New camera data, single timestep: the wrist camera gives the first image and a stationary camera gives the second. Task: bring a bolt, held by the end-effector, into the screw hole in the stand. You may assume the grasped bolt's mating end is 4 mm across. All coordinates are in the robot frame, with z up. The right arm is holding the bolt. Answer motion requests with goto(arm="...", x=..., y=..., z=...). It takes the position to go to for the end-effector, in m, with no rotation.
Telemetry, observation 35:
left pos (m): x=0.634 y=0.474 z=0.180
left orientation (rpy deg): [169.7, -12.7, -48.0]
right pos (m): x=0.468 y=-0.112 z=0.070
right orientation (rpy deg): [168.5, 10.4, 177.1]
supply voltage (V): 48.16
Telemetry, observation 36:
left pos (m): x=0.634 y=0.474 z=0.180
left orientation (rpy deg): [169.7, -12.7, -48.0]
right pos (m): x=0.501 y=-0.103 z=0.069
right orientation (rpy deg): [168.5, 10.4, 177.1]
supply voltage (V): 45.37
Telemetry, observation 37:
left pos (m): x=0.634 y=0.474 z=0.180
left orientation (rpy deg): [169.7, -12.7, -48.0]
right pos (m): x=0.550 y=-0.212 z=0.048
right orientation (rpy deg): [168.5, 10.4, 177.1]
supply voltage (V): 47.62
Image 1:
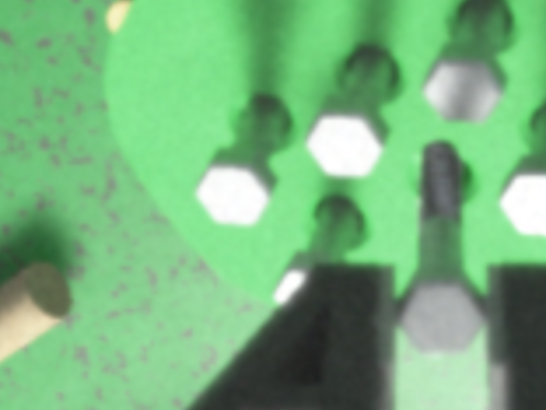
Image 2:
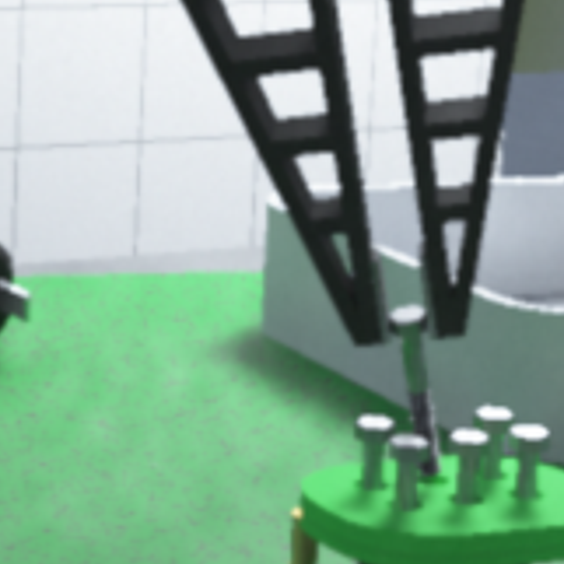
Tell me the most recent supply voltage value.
47.62 V

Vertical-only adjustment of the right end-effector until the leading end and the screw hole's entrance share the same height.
goto(arm="right", x=0.550, y=-0.212, z=0.046)

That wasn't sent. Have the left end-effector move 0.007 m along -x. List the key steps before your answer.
Now at x=0.634 y=0.474 z=0.180
Move by x=-0.007 y=0.000 z=0.000
x: 0.634 - 0.007 = 0.627
y: 0.474 + 0.000 = 0.474
z: 0.180 + 0.000 = 0.180
Answer: goto(arm="left", x=0.627, y=0.474, z=0.180)

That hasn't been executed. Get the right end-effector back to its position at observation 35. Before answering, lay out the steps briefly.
Now at x=0.550 y=-0.212 z=0.048
Move by x=-0.082 y=0.100 z=0.022
x: 0.550 - 0.082 = 0.468
y: -0.212 + 0.100 = -0.112
z: 0.048 + 0.022 = 0.070
Answer: goto(arm="right", x=0.468, y=-0.112, z=0.070)
